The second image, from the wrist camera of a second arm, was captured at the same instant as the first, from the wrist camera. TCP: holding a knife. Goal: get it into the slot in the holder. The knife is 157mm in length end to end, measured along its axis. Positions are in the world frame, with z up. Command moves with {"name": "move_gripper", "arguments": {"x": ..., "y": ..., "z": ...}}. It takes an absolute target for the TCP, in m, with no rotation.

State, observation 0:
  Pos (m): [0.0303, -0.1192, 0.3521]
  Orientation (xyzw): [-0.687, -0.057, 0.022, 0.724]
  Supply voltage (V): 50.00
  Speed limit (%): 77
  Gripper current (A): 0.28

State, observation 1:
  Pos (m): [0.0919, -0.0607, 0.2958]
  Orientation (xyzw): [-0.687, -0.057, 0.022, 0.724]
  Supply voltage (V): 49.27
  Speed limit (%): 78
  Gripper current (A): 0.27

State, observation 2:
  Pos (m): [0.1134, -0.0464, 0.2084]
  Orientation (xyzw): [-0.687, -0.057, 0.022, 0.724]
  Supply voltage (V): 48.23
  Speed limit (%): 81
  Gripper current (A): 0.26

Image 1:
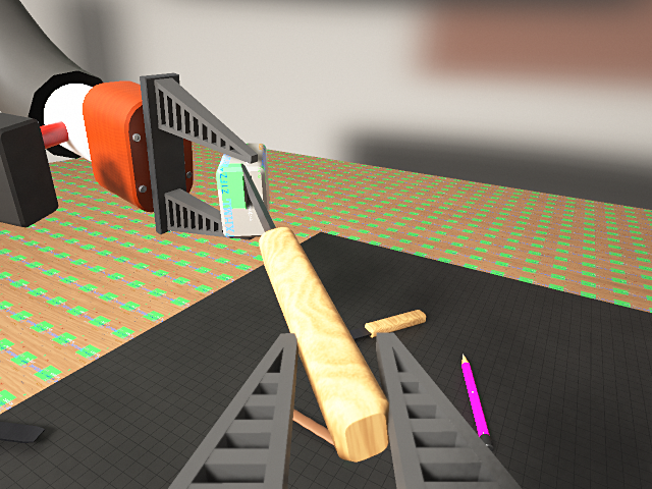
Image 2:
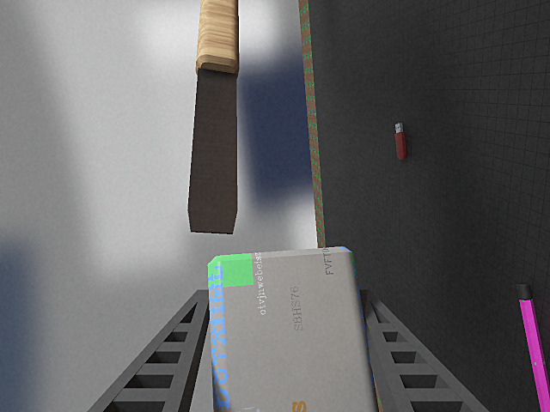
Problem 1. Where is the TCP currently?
[0.1134, -0.0464, 0.2084]
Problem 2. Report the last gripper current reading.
0.26 A
